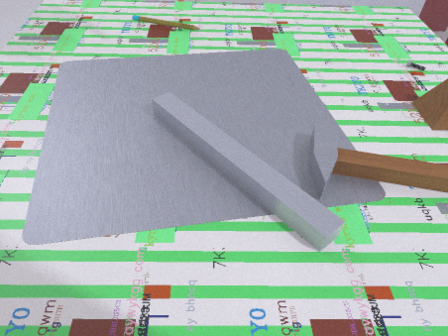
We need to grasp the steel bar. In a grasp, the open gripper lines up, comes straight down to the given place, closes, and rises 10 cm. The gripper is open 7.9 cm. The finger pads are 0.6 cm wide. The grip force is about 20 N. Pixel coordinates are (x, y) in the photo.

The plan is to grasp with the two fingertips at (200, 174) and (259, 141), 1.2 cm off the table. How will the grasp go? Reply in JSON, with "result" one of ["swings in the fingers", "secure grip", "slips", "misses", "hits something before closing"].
{"result": "secure grip"}
